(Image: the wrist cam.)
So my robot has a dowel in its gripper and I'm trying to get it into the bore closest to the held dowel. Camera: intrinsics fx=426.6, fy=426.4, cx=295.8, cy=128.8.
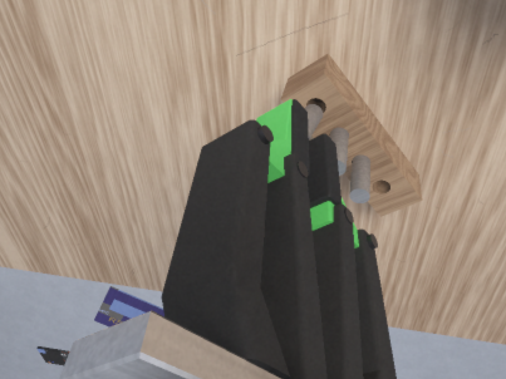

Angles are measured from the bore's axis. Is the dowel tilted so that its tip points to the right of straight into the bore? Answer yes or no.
yes
